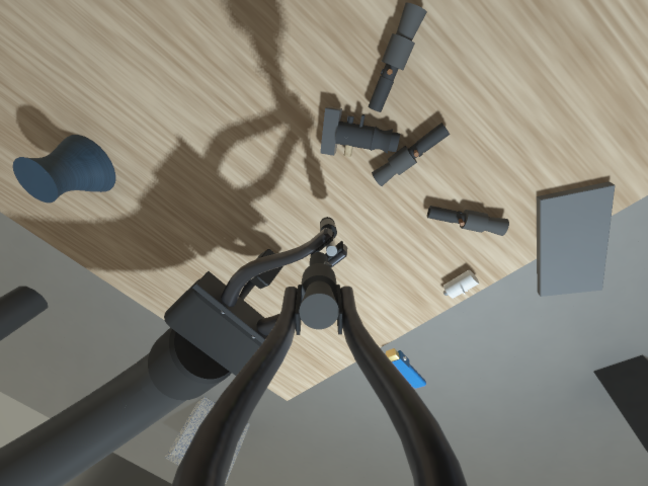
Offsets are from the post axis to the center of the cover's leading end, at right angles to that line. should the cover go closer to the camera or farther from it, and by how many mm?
closer to the camera, 6.1 mm
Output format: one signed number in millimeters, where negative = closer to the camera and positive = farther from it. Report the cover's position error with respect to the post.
6.1
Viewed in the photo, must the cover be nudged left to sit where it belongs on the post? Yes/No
No
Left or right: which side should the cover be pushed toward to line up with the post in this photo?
right
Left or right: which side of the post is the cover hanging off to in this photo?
left
